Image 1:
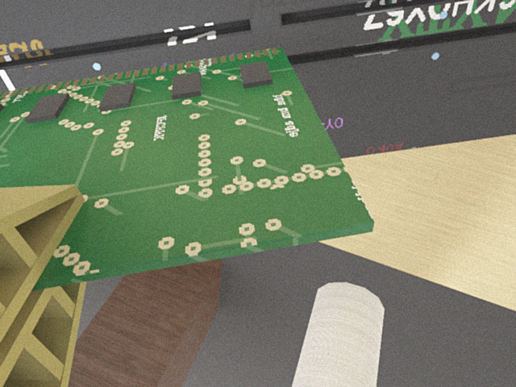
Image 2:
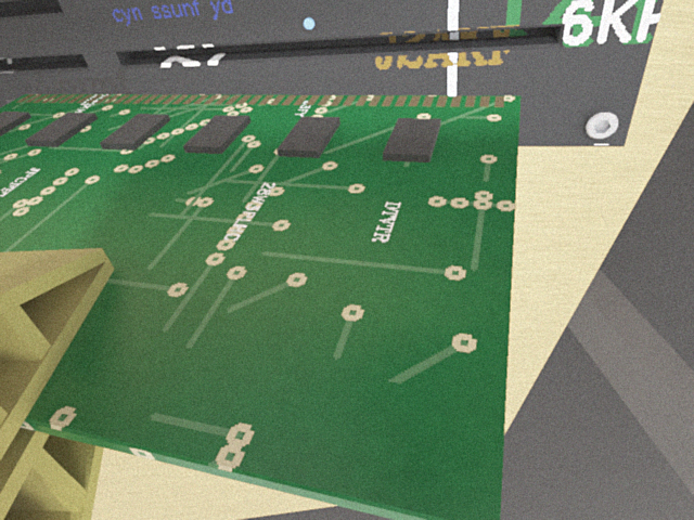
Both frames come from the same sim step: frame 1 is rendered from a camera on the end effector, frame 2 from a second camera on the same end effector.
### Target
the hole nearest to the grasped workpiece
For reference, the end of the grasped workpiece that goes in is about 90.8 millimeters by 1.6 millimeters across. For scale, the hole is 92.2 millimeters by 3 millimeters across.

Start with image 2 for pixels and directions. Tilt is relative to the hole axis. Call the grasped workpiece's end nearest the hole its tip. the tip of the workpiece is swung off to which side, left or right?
right

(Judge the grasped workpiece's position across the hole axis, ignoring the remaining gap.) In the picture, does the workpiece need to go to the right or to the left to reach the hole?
It needs to go to the right.

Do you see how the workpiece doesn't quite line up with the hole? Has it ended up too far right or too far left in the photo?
It's ended up too far left.

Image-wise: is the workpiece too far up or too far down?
Too far down
